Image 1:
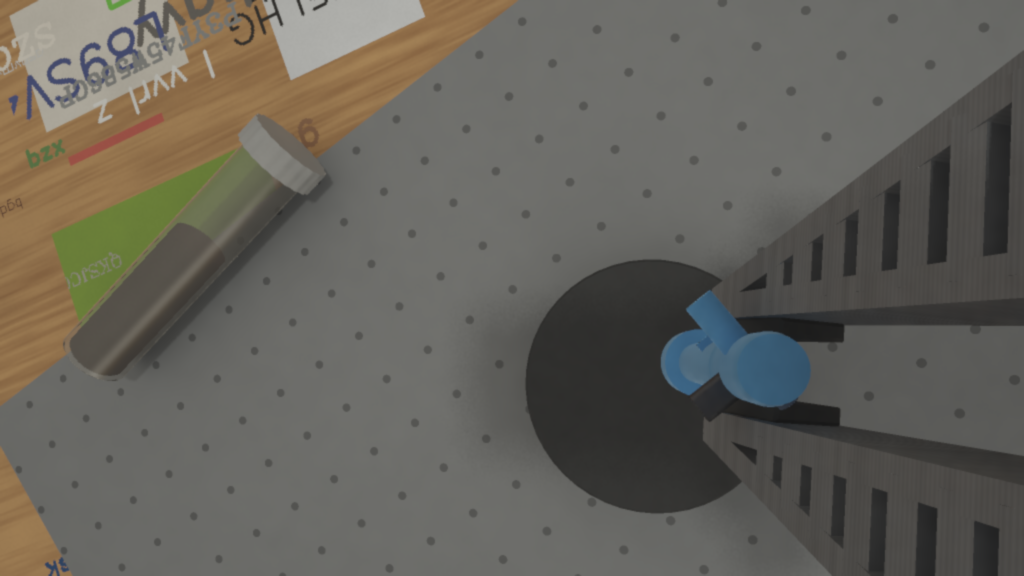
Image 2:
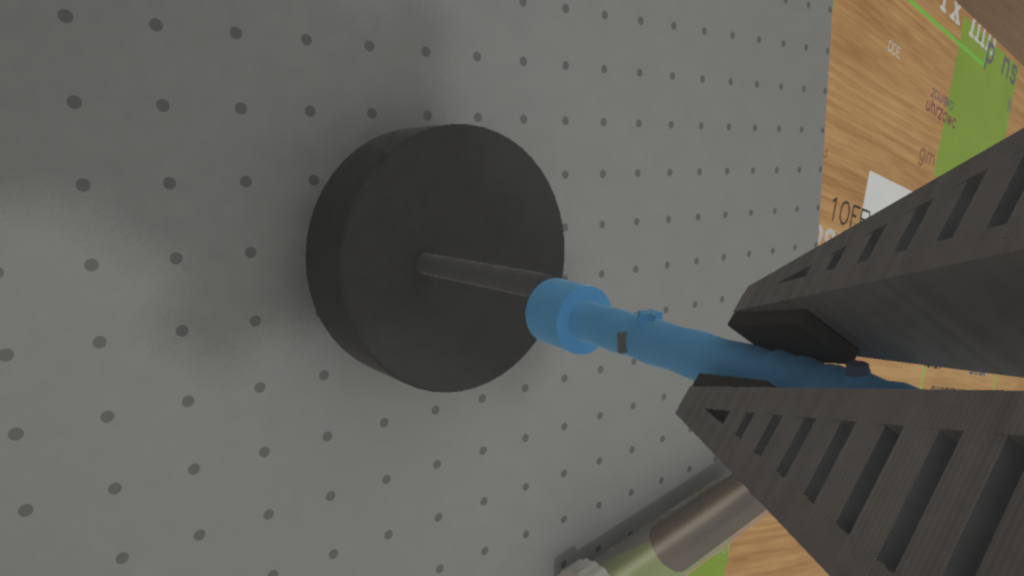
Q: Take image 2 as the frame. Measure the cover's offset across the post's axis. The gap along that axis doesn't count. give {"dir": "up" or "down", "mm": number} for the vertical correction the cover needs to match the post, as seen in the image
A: {"dir": "up", "mm": 4.3}
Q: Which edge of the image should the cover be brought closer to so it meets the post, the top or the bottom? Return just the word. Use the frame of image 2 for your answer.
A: top
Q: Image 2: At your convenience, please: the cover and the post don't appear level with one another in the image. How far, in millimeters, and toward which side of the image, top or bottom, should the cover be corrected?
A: Toward the top, 4.3 mm
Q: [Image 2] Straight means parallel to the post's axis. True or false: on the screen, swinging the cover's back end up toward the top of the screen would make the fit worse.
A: False
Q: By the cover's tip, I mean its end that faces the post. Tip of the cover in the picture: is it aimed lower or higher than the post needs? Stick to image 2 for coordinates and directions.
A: higher
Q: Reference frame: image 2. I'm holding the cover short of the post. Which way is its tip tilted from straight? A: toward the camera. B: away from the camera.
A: B
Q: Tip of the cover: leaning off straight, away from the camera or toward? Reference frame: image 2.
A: Away
